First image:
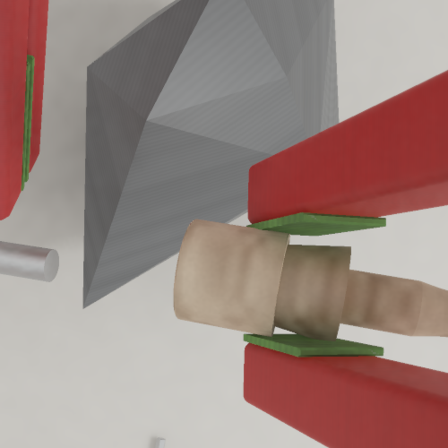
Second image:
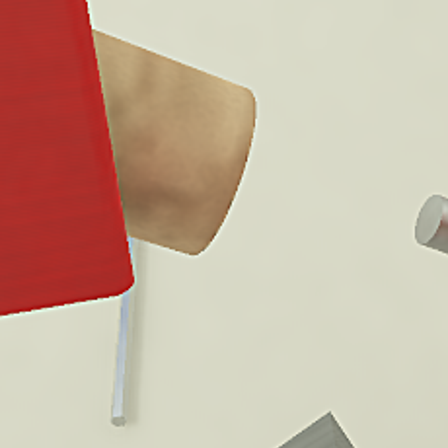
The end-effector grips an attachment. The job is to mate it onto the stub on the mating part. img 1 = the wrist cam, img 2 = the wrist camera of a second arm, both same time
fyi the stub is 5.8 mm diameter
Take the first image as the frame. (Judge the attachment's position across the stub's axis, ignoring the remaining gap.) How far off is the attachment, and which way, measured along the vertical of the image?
3 mm toward the top
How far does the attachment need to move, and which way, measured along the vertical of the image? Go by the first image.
3 mm toward the bottom
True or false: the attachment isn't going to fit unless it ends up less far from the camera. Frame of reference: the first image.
True
